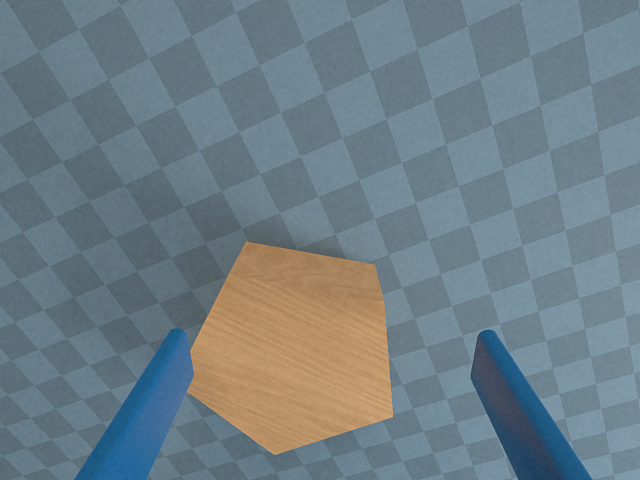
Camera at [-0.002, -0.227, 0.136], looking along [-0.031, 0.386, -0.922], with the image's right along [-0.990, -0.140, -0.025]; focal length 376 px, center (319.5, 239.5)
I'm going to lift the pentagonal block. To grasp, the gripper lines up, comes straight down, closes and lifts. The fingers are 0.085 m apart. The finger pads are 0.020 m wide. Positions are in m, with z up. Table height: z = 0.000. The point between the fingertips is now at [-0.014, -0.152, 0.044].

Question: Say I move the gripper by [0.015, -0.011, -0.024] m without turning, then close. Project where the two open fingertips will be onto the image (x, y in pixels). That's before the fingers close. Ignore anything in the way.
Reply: [173, 278] and [416, 278]

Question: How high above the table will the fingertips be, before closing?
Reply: 0.020 m

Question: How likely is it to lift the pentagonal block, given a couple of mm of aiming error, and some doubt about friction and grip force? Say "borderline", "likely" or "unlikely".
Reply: likely

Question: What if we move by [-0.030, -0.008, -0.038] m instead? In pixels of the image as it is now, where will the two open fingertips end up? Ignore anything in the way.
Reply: [300, 282] and [519, 282]

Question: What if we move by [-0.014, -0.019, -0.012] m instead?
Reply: [250, 286] and [522, 287]
